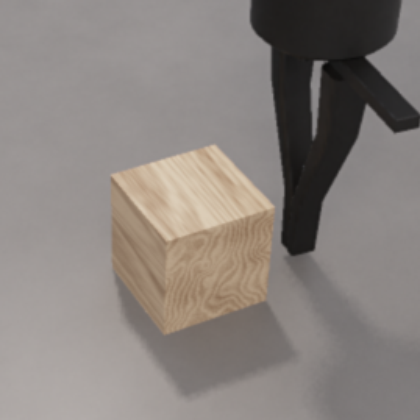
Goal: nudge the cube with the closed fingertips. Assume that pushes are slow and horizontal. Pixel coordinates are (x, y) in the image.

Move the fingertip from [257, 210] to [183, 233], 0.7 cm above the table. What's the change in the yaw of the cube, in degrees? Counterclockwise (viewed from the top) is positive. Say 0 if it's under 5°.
21

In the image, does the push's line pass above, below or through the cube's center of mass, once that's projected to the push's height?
Above it

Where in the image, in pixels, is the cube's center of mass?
[189, 238]
